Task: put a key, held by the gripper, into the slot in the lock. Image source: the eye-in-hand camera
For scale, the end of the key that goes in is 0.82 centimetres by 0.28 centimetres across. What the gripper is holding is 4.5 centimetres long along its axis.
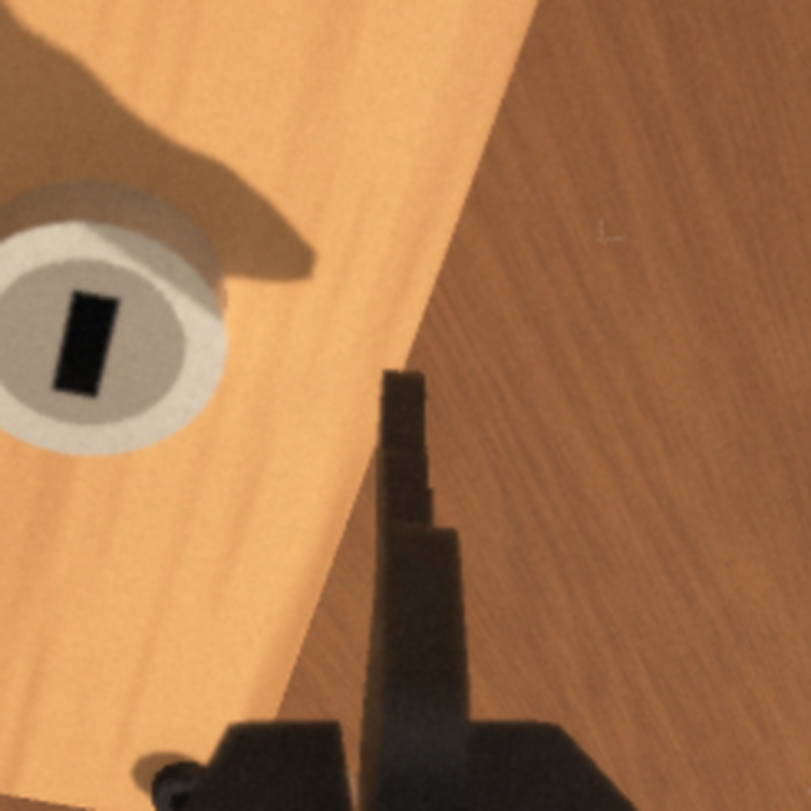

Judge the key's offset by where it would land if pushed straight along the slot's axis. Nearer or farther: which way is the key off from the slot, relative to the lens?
Farther

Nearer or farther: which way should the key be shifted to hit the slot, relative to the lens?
Nearer

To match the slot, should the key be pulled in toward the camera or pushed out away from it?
Pulled in

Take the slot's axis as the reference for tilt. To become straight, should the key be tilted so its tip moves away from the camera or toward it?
It should be tilted so its tip moves toward the camera.

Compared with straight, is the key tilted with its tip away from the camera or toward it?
It's tilted with its tip away from the camera.

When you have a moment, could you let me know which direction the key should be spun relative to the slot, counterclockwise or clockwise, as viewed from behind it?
Clockwise

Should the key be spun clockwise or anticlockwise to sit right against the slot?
clockwise

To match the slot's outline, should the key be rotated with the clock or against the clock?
with

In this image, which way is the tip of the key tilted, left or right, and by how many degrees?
Right, 5 degrees

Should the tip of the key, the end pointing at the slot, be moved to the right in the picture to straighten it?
No

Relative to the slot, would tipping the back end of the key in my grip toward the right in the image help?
Yes

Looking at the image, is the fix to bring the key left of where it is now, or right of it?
The fix is to bring it left.
